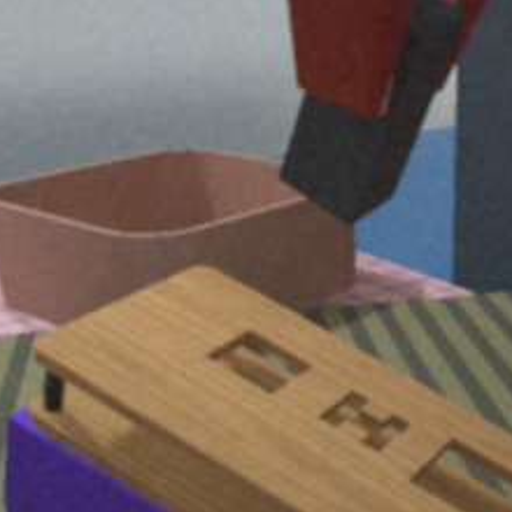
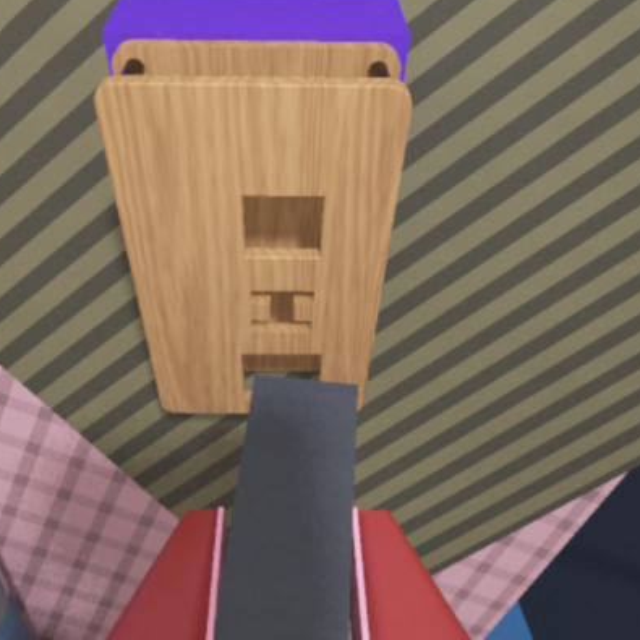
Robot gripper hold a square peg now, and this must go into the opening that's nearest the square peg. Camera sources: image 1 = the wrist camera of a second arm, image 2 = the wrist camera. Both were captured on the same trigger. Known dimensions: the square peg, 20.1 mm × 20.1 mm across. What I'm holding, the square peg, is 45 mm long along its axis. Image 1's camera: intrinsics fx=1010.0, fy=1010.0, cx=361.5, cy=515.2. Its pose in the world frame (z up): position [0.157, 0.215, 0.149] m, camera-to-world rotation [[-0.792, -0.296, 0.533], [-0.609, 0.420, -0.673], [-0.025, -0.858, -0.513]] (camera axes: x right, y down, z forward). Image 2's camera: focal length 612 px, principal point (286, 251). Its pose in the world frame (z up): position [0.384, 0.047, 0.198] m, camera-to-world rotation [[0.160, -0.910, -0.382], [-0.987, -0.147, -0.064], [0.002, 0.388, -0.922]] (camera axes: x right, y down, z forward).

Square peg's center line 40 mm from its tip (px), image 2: (283, 627)
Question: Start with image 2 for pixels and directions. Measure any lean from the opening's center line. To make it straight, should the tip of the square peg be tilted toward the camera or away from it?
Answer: The tip should be tilted 7° away from the camera.
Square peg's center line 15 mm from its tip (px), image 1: (357, 130)
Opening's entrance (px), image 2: (282, 228)
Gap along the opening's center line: 48.9 mm
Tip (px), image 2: (305, 403)
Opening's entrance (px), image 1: (261, 360)
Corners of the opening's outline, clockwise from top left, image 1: (206, 355), (251, 329), (314, 365), (271, 393)
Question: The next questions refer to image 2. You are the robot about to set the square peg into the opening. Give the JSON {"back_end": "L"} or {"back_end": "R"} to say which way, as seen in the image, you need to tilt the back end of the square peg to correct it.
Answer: {"back_end": "R"}
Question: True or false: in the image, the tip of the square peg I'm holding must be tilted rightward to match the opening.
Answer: False
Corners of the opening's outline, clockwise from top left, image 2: (241, 197), (324, 197), (320, 258), (244, 257)
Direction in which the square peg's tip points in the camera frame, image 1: [-0.32, 0.61, 0.73]
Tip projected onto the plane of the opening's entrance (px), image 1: (289, 364)
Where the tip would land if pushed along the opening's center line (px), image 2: (301, 245)
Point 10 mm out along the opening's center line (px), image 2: (282, 255)
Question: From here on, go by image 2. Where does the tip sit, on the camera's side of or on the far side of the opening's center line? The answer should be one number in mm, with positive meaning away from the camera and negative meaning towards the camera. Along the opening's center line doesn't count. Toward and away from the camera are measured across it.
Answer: 5.8
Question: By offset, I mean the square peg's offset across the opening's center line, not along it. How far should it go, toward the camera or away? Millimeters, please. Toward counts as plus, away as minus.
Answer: +5.8 mm
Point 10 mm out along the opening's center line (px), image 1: (269, 327)
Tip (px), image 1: (336, 188)
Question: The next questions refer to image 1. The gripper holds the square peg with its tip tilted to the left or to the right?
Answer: The tip is tilted to the left.
